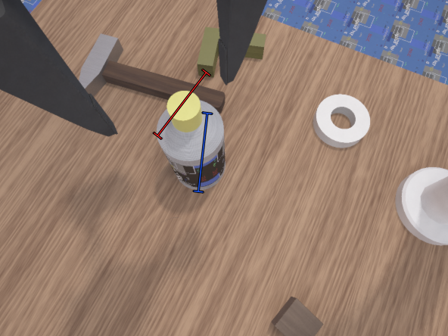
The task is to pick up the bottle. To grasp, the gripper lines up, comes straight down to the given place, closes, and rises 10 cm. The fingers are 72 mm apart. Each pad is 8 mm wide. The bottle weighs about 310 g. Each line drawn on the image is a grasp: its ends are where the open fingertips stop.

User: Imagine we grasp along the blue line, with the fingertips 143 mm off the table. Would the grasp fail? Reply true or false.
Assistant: true
